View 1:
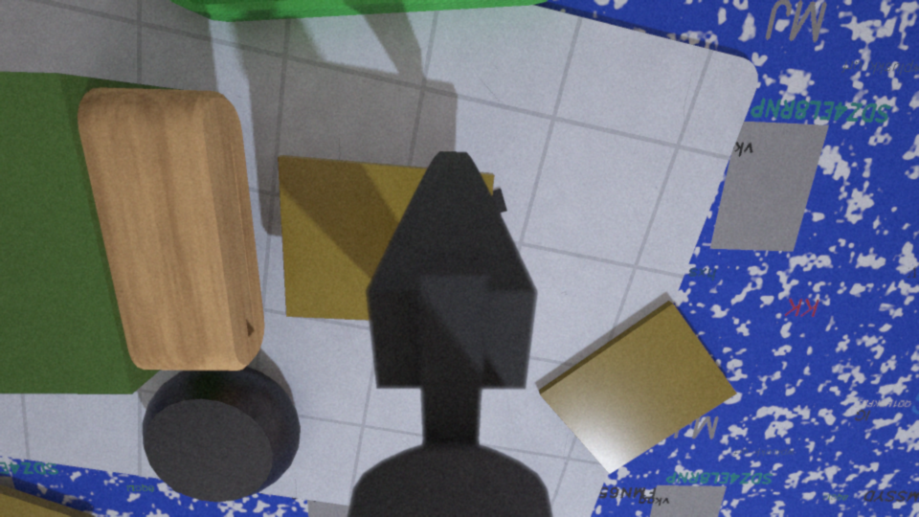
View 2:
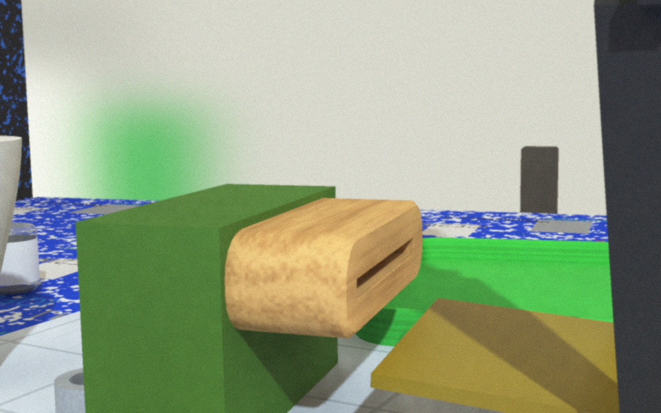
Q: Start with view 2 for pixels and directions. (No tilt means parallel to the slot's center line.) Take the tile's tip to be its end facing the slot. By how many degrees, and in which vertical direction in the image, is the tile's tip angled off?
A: 4° up
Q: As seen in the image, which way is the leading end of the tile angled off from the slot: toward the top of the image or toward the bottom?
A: top
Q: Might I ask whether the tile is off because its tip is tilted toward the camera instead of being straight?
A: No
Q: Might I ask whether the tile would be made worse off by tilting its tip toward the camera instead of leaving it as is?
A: No
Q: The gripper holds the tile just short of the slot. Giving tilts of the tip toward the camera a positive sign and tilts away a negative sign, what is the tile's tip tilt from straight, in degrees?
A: -3°
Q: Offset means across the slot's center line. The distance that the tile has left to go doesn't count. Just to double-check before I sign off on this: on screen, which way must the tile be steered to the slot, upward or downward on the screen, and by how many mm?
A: Upward, 21 mm
